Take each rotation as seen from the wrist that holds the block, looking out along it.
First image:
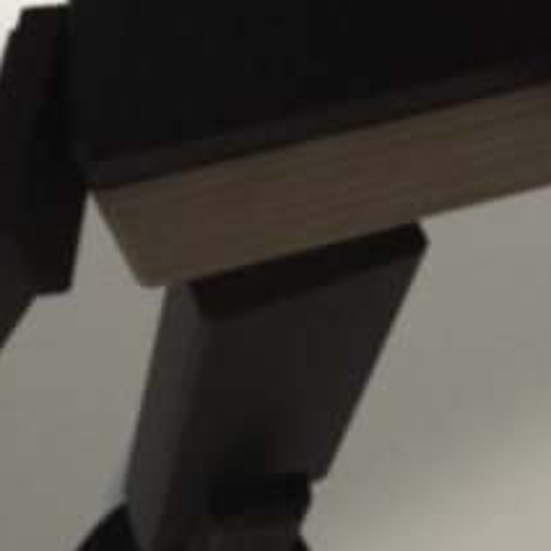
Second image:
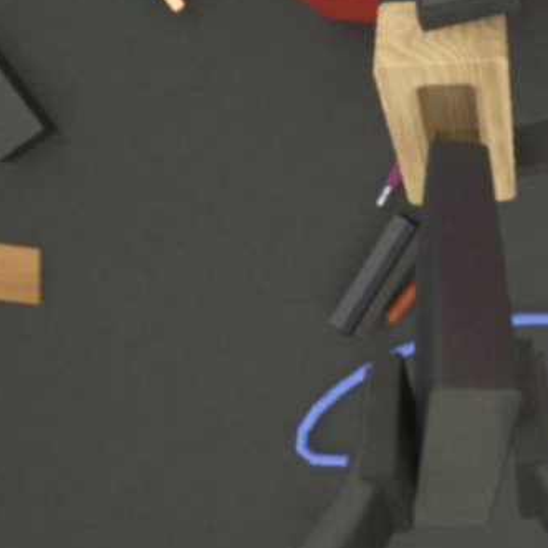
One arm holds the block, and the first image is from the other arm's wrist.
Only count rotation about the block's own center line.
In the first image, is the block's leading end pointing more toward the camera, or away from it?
toward
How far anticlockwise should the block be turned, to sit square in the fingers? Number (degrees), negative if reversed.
14
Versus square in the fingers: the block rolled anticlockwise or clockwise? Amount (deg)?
14° clockwise
